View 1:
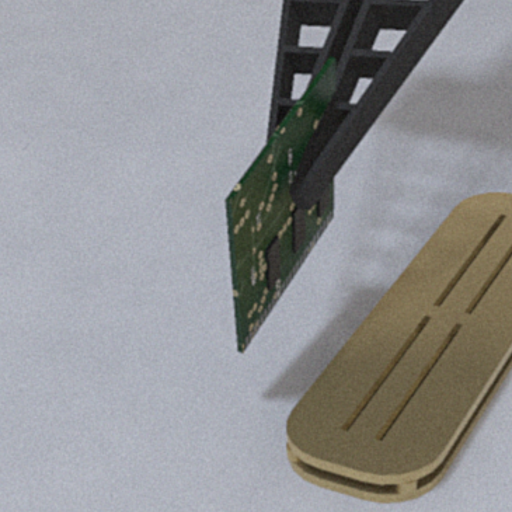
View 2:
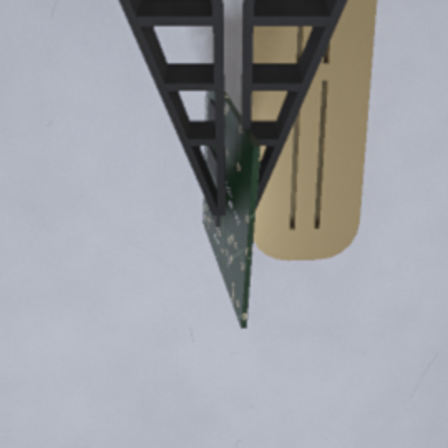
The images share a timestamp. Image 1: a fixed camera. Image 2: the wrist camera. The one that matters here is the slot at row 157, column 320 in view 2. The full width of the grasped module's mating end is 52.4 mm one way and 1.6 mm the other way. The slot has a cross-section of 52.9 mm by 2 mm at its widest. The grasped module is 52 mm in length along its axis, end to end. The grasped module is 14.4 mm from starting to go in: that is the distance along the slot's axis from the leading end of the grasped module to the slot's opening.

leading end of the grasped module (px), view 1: (287, 282)
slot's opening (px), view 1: (421, 378)
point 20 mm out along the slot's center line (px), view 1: (422, 312)
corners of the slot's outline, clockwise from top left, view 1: (455, 323), (463, 325), (382, 440), (374, 438)
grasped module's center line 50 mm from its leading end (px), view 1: (283, 130)
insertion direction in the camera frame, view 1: [0.02, 0.75, 0.66]
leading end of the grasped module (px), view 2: (206, 150)
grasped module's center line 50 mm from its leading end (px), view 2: (248, 242)
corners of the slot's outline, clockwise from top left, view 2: (322, 80), (328, 80), (319, 228), (314, 228)
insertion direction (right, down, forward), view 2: [-0.10, -0.29, 0.95]
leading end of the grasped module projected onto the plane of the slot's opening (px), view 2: (203, 140)
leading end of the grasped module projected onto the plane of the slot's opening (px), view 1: (290, 328)
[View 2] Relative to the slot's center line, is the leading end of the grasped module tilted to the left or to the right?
left
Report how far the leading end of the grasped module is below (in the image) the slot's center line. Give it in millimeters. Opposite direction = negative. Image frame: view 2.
-6.9
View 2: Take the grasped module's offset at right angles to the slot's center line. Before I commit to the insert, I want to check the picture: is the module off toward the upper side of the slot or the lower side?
It's off toward the upper side in the picture.
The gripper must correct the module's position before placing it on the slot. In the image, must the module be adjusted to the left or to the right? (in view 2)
To the right
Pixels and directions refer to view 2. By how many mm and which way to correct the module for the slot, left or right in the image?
40.2 mm right
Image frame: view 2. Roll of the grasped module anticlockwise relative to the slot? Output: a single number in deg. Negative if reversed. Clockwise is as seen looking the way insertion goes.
0.2
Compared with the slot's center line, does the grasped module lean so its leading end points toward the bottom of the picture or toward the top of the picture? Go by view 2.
up
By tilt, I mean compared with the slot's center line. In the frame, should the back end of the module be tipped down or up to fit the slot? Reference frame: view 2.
up
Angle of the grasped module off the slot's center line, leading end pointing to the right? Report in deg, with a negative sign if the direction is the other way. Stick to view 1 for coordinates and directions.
-2.0
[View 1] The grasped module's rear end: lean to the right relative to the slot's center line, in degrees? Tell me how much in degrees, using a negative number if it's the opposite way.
2.0
